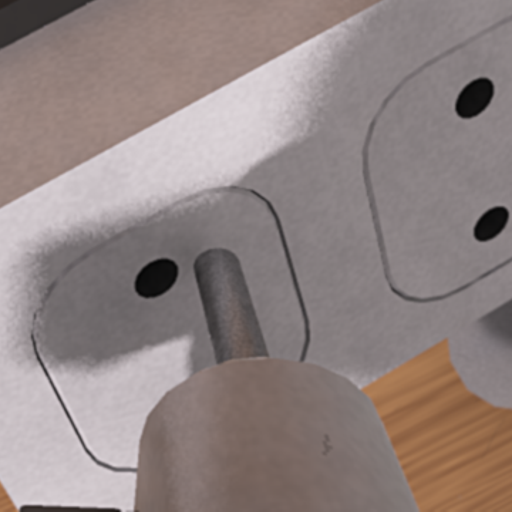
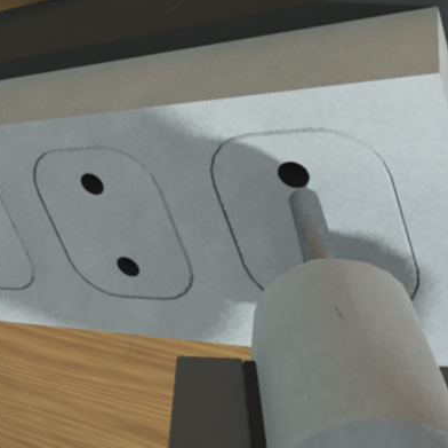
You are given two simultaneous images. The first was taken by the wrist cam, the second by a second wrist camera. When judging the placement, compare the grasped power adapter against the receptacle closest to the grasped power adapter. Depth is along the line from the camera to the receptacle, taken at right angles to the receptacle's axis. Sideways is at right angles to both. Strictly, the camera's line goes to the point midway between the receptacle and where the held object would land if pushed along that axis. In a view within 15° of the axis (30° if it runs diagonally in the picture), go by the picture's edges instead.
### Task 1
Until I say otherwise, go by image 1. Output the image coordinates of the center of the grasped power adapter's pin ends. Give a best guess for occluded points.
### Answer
(206, 336)
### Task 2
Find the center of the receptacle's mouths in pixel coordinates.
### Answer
(180, 338)
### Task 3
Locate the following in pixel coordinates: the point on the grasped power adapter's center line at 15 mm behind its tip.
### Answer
(239, 472)
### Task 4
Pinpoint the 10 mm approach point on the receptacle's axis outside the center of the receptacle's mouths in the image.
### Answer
(234, 416)
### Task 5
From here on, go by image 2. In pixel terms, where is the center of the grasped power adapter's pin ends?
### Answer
(297, 245)
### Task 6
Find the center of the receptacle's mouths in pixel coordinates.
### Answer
(310, 225)
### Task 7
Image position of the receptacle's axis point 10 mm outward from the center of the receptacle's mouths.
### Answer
(298, 273)
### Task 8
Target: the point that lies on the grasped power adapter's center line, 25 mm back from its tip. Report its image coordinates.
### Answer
(337, 410)
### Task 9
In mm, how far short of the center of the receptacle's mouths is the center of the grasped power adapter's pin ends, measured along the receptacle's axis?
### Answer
2.6 mm
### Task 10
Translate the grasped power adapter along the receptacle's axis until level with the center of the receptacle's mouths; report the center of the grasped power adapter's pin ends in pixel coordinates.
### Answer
(300, 234)
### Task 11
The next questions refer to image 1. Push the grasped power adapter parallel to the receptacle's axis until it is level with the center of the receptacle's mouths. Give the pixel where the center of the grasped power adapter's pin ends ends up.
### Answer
(193, 318)
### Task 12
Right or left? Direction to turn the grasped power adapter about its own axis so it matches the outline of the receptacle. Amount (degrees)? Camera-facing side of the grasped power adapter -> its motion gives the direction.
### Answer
Left, 20.7°
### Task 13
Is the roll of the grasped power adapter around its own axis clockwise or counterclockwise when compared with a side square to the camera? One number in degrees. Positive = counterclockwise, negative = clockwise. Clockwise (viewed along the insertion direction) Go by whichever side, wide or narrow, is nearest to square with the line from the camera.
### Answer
-14.9
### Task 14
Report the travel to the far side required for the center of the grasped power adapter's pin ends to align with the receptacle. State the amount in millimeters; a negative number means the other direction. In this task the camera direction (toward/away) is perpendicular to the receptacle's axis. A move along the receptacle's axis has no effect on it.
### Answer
+1.3
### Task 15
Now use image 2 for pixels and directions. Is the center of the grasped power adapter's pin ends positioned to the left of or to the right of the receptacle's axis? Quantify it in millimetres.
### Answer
Left, 1.1 mm
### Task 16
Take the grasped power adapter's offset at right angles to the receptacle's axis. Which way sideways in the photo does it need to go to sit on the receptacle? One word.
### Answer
right
